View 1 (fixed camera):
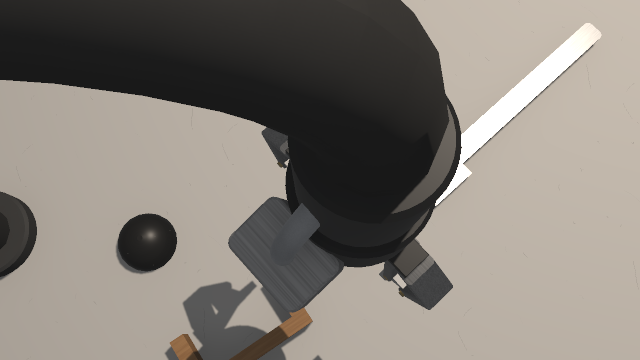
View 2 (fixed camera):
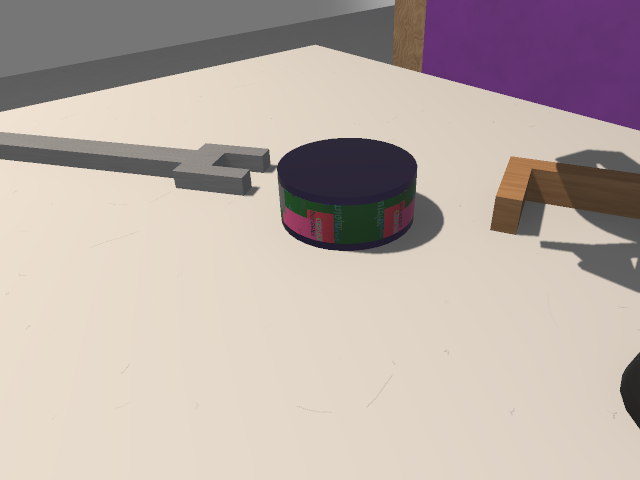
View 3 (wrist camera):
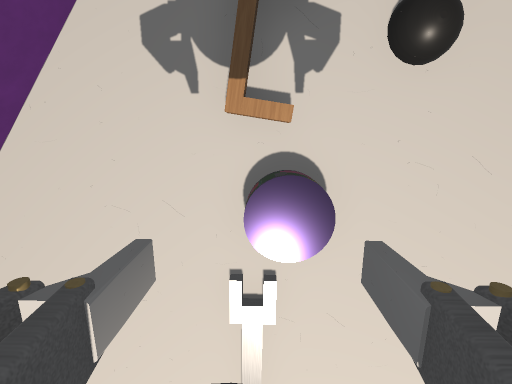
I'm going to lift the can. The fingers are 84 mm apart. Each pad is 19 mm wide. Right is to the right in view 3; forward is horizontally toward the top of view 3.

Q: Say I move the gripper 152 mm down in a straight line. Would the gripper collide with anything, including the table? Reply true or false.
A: true
